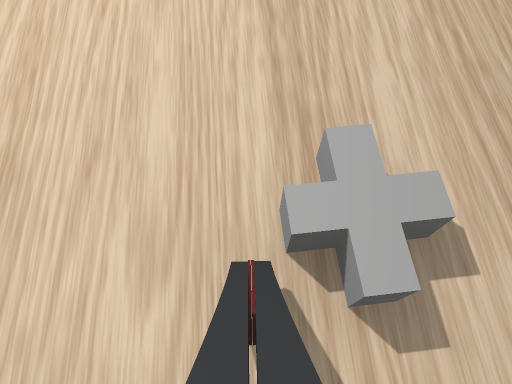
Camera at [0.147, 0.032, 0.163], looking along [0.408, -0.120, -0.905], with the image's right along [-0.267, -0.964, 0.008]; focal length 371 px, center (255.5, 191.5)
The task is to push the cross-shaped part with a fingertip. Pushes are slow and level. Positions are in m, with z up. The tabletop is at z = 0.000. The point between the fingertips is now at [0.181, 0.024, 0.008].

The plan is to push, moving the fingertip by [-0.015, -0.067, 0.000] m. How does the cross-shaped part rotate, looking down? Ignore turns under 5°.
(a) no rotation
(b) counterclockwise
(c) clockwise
b

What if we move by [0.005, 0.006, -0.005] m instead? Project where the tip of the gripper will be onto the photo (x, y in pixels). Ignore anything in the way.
[235, 269]

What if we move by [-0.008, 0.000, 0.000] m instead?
[256, 294]

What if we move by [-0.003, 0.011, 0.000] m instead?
[226, 287]
